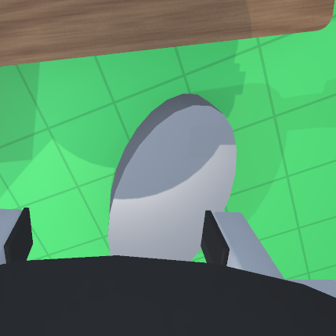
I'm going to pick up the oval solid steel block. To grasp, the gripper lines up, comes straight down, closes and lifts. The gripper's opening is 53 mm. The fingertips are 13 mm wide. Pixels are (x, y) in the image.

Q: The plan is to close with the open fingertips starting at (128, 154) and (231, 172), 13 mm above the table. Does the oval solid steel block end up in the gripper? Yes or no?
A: No
